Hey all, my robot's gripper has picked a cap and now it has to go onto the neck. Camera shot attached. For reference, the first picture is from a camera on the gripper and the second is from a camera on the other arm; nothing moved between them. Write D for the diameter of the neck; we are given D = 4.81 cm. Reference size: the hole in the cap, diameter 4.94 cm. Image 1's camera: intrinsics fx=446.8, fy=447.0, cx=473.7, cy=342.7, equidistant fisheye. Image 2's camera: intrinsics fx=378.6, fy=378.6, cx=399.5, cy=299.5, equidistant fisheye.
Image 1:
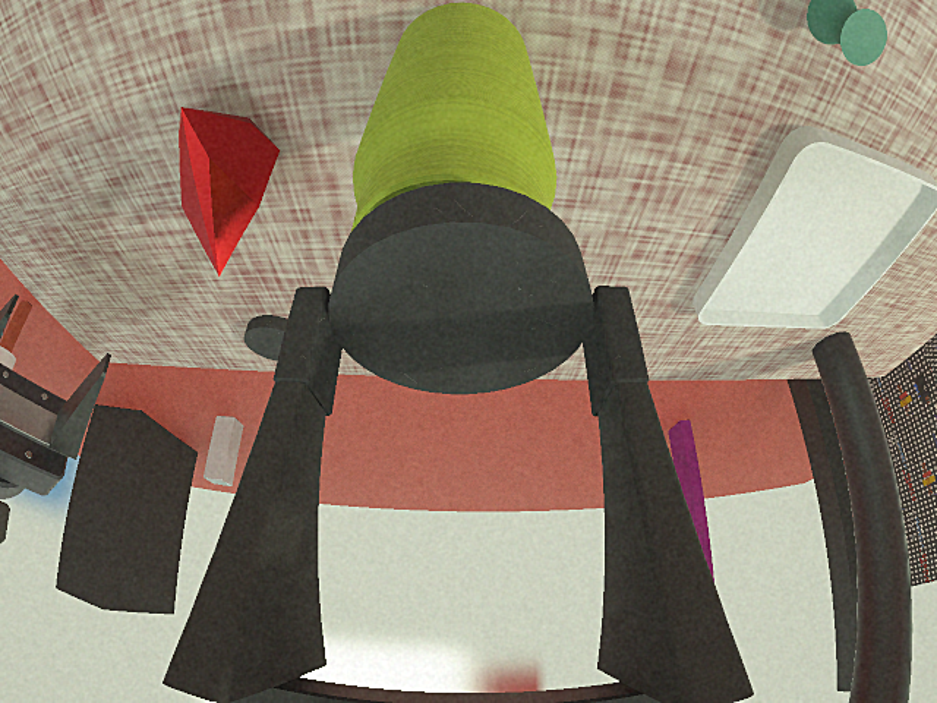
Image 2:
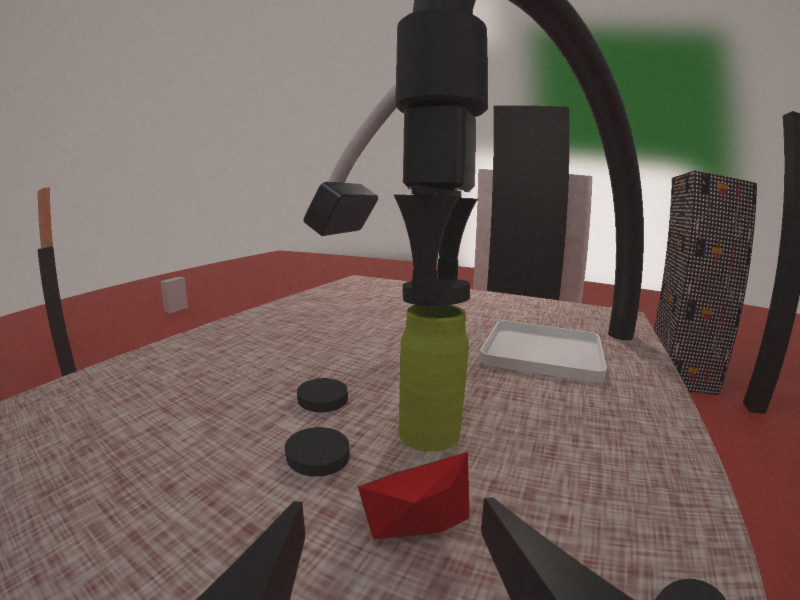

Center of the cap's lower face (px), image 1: [461, 285]
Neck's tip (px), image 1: [450, 258]
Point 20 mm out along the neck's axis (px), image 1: [447, 329]
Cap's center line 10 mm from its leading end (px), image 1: [461, 320]
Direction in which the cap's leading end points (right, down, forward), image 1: [-0.03, -0.80, 0.59]
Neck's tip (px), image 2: [436, 310]
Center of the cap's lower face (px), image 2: [436, 298]
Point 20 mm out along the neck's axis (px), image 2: [437, 286]
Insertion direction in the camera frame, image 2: [-0.02, 0.97, 0.26]
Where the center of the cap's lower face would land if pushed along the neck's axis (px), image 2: [436, 309]
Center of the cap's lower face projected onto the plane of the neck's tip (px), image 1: [461, 254]
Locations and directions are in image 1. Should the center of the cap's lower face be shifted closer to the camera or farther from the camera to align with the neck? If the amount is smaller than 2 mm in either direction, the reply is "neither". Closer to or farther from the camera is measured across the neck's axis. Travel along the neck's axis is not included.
neither
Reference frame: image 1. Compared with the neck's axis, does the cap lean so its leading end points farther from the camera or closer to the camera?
Farther
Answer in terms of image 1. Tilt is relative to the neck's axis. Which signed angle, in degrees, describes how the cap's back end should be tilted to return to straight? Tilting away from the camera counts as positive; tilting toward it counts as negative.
+4.7°
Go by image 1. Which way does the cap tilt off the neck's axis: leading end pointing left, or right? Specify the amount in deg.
Left, 1.2 degrees
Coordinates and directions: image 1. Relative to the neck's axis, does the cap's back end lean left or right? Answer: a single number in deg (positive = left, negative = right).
-1.2
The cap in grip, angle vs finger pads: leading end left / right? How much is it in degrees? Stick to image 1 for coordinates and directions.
Left, 1.5 degrees
